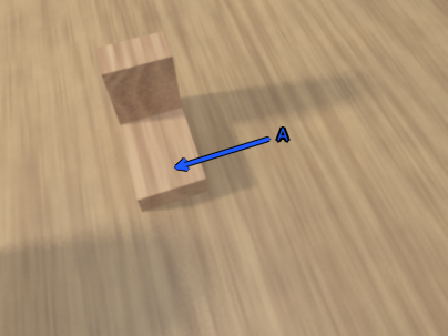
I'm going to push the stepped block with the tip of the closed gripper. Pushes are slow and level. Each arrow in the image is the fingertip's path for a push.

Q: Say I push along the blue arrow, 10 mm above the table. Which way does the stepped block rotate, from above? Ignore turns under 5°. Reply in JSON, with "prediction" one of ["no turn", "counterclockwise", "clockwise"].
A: {"prediction": "clockwise"}
